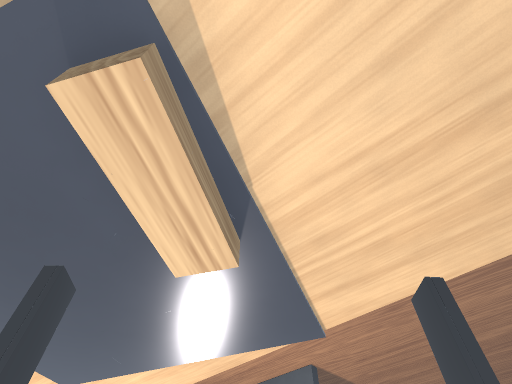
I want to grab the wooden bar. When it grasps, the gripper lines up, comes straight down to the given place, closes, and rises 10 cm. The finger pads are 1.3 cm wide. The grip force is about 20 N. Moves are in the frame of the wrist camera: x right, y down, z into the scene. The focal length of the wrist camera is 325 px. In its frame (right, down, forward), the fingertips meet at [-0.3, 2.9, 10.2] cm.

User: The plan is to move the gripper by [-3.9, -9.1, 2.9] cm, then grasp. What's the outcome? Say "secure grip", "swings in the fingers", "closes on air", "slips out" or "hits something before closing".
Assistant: slips out

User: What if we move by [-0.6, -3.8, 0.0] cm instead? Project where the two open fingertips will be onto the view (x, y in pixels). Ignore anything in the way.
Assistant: [50, 154] and [396, 167]
